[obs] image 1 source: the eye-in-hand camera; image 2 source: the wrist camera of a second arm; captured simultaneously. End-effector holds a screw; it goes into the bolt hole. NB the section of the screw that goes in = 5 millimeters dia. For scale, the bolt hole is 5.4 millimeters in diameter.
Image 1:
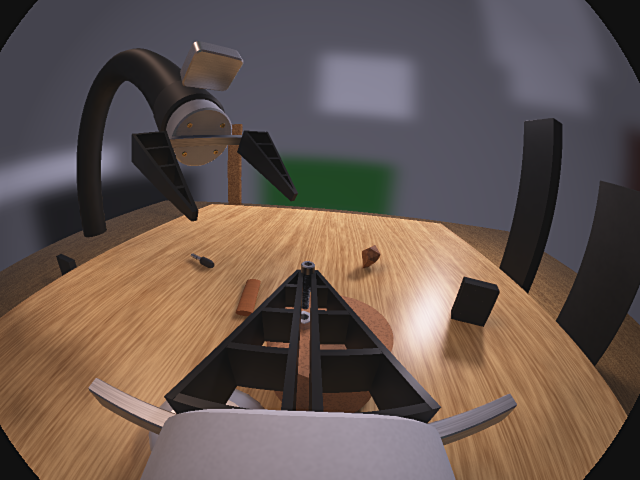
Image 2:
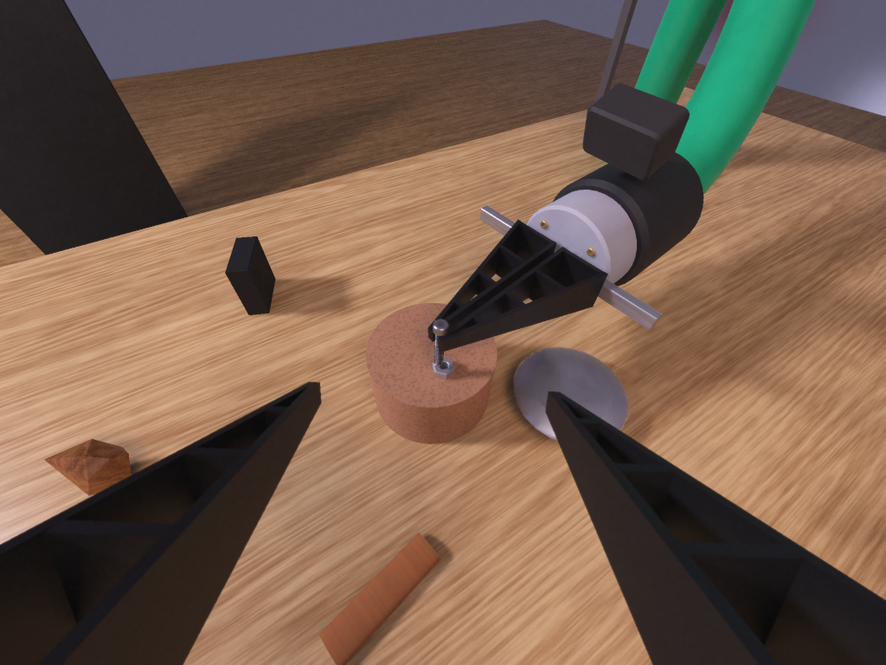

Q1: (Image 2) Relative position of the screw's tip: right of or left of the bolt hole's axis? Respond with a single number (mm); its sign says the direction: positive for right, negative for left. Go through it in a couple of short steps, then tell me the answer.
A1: Tip at (438, 363), bolt hole at (443, 365)
Gap along the axis ≈ 4.7 mm
Pushed straight in, it lands at (438, 368)
Its miss has a component of 5.2 px left
Scale that way ≈ 1.77 px/mm
Offset = 5.2 / 1.77 = 2.9 mm
Answer: -2.9
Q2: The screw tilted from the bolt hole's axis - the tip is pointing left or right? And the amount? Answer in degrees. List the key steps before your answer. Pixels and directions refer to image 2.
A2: Tip at (438, 363)
30 mm back along its center line: (440, 325)
If it were straight, that would be at (439, 327)
The difference has a component of 1.7 px right
At about 2.03 px/mm, that's 1.7 / 2.03 = 0.8 mm
Its top leans asin(0.8 / 30) = 2° that way, so its tip points left
Answer: Left, 2°
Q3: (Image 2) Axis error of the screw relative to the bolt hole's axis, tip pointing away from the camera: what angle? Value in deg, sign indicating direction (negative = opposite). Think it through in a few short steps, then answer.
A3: If it were straight, the screw would be seen about 36° from end-on
It's seen about 39° from end-on
Its top leans 39 - 36 = 3° away from the camera, so its tip points towards the camera
Answer: -3
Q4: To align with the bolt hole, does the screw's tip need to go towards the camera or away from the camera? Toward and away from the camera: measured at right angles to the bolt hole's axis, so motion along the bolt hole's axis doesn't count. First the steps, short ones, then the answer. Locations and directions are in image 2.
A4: Image 2: tip at (438, 363), bolt hole at (443, 365)
Image 1: tip at (304, 307), bolt hole at (304, 316)
Let g be the gap along the axis, d the offset away from image 2's camera, and s the offset to the right in image 2
s ≈ -2.9 mm
In image 2 it looks 1.0 mm out along the axis: 0.58 g + 0.81 d + 0.01 s = 1.0
In image 1 it looks 5.9 mm out along the axis: 0.77 g - 0.42 d - 0.48 s = 5.9
Solving: g = 4.7 mm, d = -2.1 mm
Answer: Away
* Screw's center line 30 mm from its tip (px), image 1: (308, 265)
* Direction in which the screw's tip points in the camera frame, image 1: [-0.07, 0.92, 0.39]
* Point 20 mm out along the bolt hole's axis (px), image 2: (444, 343)
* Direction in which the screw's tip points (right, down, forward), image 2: [-0.04, 0.68, 0.73]
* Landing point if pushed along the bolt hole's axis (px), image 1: (304, 313)
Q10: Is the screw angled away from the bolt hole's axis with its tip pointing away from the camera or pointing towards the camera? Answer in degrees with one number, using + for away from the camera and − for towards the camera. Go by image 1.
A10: 3
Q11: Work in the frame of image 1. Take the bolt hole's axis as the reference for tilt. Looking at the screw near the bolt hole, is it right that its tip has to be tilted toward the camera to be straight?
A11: Yes
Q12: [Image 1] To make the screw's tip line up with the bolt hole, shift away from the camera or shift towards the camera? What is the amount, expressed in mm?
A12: Towards, 3.6 mm
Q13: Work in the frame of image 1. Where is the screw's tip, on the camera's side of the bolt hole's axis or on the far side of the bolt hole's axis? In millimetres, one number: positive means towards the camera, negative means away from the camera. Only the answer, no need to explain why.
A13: -3.6
